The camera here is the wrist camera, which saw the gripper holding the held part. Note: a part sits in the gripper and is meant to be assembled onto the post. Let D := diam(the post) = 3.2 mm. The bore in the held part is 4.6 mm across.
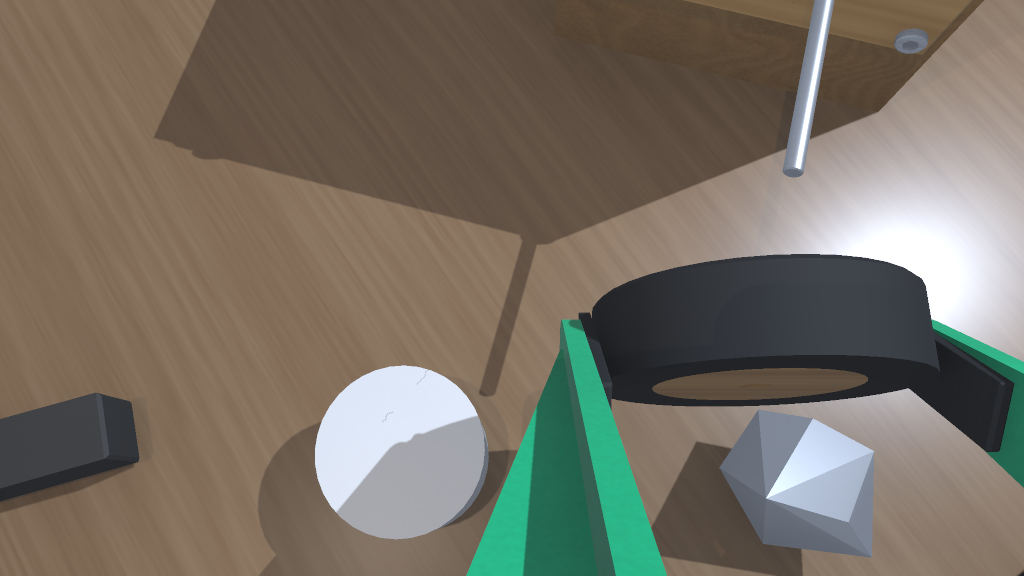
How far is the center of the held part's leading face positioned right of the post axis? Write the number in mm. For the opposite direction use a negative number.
-3.0

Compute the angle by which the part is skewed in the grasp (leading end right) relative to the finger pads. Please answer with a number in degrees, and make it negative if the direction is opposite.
0

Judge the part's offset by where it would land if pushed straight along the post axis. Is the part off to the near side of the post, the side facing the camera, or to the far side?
far

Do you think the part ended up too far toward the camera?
No

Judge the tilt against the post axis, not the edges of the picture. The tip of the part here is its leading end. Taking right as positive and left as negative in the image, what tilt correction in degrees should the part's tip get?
15°

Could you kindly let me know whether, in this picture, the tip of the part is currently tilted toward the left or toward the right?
The tip is tilted toward the left.

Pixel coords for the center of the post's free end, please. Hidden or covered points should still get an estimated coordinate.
(792, 173)

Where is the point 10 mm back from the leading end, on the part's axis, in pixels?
(754, 366)

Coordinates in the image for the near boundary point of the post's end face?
(793, 168)

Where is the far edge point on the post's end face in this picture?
(791, 177)

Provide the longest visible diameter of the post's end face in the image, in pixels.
21 px

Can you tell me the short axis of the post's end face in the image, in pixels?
10 px

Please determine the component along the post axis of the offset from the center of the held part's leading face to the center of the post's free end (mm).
22.4 mm

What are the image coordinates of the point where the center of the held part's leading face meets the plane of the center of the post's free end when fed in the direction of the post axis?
(772, 175)
